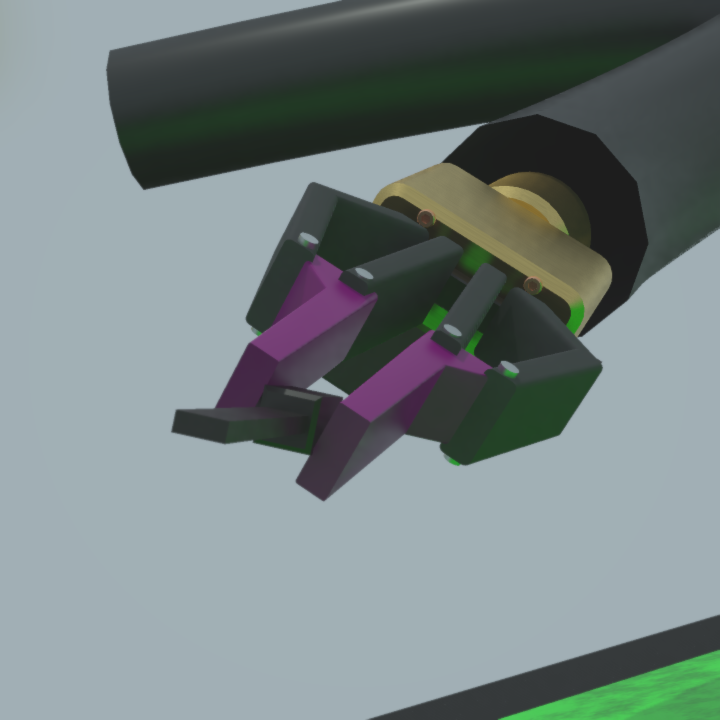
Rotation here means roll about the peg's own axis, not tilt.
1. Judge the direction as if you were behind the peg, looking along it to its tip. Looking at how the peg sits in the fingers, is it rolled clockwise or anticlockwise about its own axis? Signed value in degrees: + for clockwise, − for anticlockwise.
21.1

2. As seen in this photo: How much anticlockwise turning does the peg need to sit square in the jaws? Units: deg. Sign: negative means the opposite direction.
-21.1
